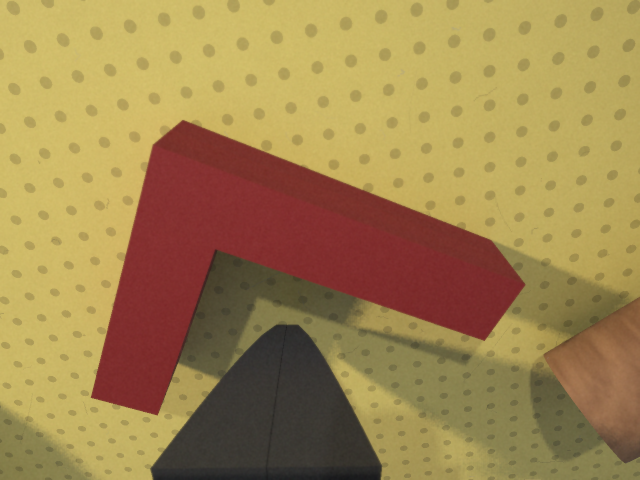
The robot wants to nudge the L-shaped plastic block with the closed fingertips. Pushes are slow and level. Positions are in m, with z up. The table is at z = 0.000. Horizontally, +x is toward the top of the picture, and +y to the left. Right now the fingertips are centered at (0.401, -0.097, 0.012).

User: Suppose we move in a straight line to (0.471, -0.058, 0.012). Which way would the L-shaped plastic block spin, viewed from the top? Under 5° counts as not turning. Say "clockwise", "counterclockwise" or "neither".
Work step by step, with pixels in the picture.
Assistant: The push goes from (287, 340) to (137, 138).
In the picture, it goes mostly up.
The center of mass is at (264, 261).
The push's line passes left of the center of mass.
Pushing up, left of the center of mass, turns it clockwise.
Answer: clockwise
